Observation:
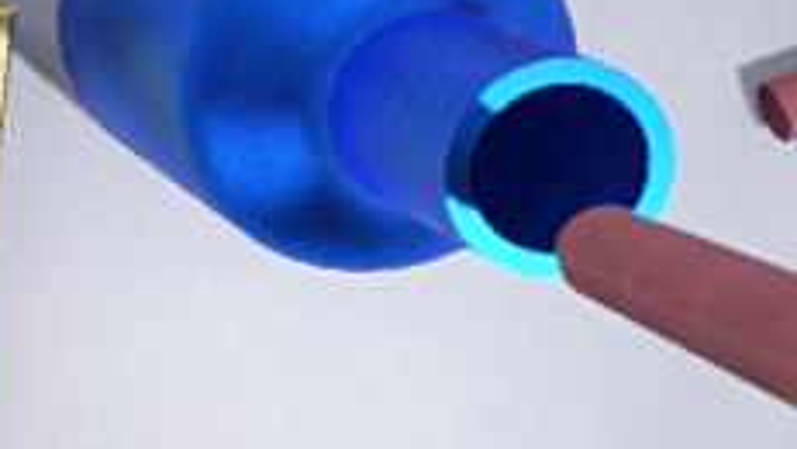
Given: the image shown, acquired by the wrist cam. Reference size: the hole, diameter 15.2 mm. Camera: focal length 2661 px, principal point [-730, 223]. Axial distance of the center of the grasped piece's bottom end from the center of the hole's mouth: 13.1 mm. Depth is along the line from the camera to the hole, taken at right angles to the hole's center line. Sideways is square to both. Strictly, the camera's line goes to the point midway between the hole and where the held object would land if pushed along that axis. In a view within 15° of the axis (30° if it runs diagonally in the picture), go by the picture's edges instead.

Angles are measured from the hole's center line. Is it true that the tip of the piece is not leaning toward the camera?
Yes
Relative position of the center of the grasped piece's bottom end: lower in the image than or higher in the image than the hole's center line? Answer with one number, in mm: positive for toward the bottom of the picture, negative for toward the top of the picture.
+4.4
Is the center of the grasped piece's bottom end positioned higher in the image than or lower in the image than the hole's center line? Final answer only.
Lower
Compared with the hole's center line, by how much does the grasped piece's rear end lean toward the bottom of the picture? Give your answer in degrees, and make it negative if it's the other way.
-1
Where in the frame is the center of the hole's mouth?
[559, 169]
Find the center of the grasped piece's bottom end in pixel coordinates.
[607, 253]
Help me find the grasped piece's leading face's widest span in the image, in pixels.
105
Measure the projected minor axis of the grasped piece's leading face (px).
94
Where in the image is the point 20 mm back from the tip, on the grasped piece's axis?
[673, 283]
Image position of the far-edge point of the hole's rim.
[637, 207]
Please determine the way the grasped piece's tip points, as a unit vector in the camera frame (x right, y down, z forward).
[0.24, -0.10, 0.97]
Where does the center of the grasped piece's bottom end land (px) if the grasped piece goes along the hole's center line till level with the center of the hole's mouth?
[542, 219]
